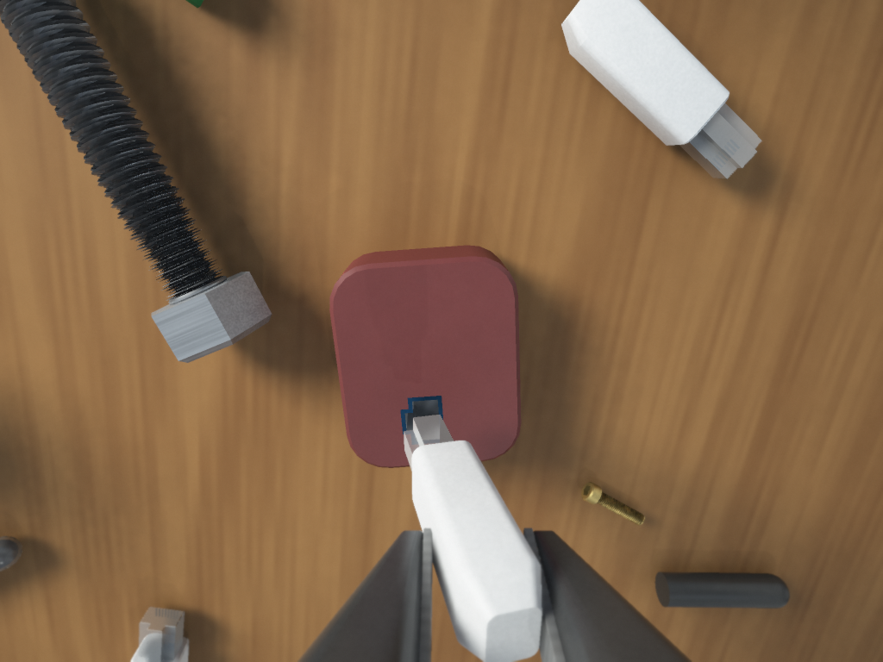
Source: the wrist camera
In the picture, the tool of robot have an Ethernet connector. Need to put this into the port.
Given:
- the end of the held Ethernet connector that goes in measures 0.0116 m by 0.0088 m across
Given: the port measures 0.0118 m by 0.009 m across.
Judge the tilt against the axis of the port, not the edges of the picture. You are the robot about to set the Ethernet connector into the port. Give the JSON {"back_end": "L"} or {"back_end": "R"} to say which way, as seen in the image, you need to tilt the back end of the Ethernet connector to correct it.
{"back_end": "L"}

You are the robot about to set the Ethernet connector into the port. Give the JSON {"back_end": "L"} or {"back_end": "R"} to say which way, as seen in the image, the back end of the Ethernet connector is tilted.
{"back_end": "R"}

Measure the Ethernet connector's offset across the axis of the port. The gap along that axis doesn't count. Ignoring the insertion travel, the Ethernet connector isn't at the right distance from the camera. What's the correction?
Move it farther from the camera.

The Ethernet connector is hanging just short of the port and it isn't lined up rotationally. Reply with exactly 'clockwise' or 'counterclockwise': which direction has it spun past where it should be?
clockwise
